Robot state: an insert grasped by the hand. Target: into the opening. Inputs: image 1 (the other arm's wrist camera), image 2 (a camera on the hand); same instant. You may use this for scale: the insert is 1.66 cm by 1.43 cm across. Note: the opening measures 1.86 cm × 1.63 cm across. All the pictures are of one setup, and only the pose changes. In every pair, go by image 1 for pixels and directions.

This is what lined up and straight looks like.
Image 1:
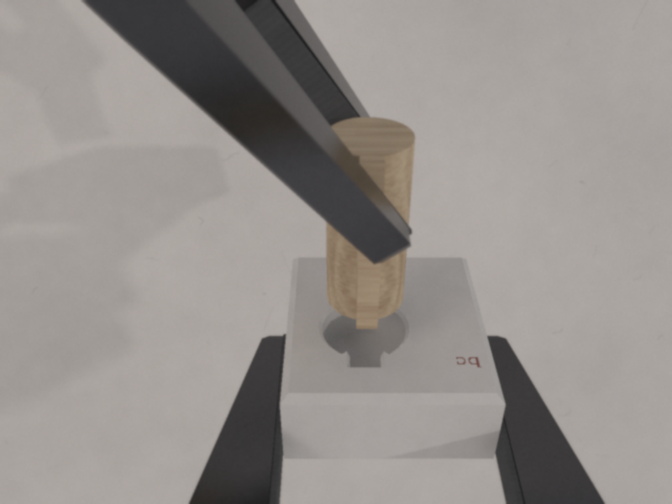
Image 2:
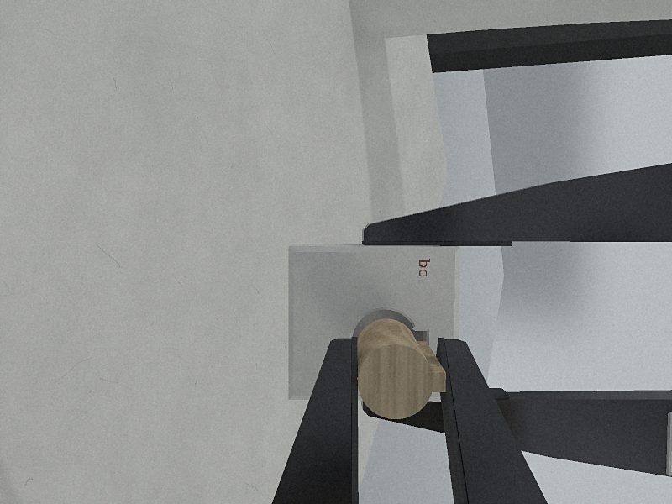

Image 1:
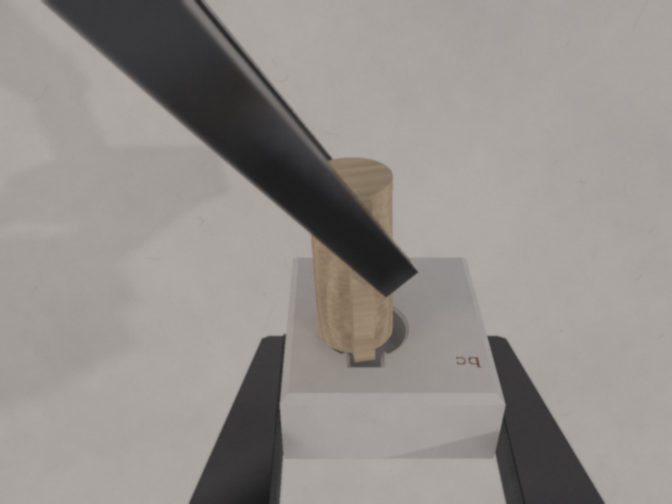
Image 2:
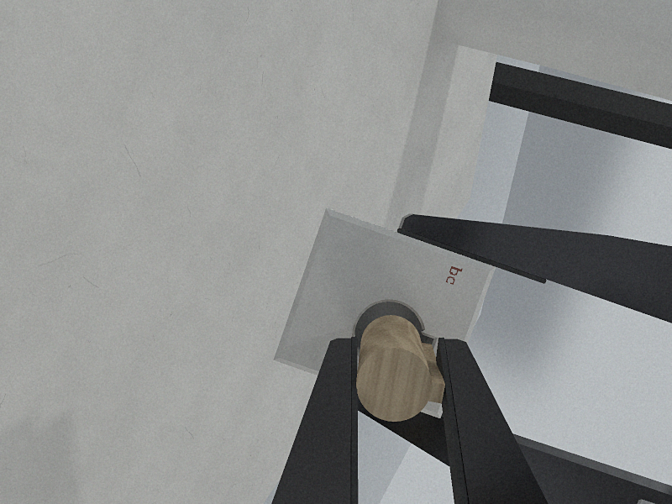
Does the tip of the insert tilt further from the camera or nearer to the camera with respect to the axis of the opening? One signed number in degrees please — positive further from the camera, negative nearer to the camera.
-1

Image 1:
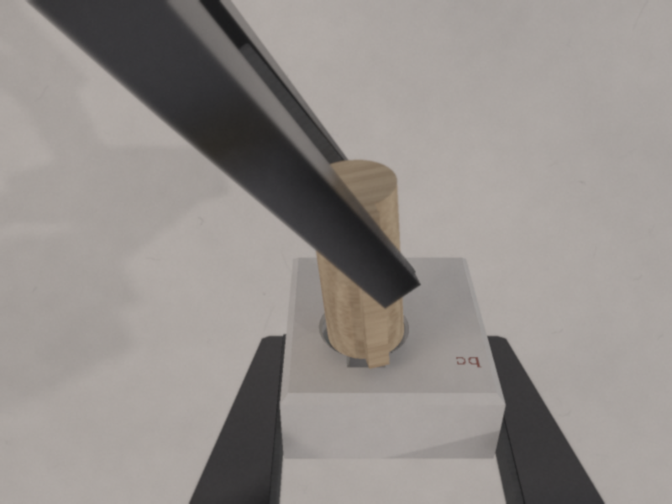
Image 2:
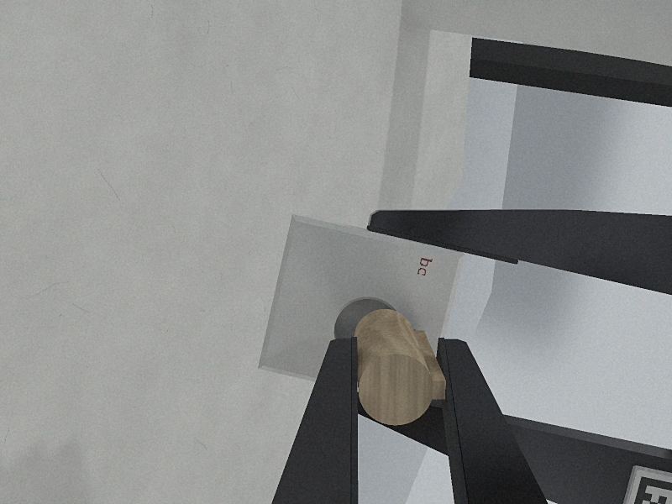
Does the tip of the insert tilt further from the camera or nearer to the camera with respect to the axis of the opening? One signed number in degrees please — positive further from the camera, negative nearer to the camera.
3
